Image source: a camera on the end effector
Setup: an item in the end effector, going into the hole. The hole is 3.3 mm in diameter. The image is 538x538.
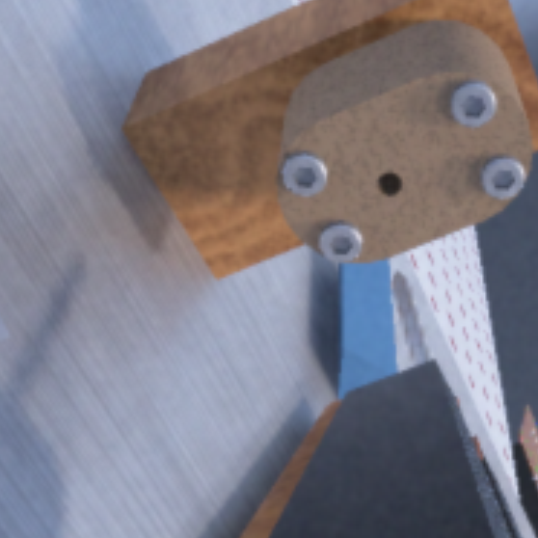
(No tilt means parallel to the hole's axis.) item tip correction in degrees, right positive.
6
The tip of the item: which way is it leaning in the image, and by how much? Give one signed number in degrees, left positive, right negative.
6°
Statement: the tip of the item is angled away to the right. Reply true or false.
false
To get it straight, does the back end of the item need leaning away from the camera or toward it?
Away from the camera
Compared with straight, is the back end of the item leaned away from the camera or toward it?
Toward the camera
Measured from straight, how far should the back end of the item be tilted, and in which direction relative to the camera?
3°, away from the camera
